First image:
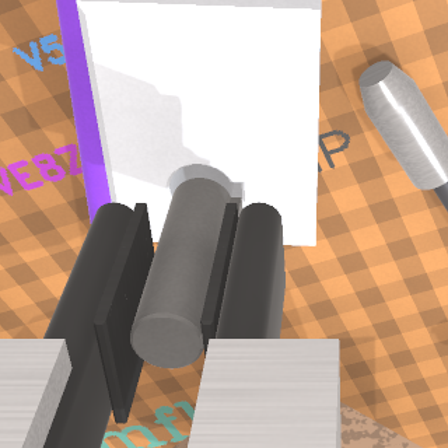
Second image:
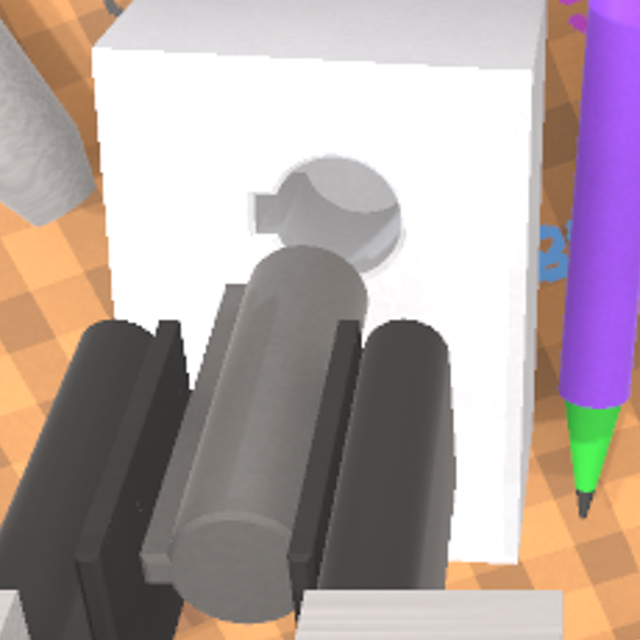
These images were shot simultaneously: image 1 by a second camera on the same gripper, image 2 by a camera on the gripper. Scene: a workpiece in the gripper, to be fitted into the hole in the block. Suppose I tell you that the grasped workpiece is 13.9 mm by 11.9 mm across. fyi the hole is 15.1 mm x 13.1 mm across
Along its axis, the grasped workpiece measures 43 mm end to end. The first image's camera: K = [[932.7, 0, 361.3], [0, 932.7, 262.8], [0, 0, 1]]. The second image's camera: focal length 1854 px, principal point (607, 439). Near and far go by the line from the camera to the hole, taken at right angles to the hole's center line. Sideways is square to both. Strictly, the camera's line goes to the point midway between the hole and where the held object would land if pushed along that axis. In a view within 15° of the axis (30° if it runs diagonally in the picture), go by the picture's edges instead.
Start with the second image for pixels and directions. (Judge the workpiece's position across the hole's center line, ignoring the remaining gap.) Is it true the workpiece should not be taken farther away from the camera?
Yes

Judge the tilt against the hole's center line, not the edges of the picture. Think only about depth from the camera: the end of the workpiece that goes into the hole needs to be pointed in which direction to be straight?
Away from the camera

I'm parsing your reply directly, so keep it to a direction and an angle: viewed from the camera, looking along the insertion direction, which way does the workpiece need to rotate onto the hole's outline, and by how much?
clockwise 3°

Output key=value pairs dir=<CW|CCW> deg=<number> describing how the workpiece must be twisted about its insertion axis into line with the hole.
dir=CW deg=3

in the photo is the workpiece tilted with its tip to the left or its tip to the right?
left
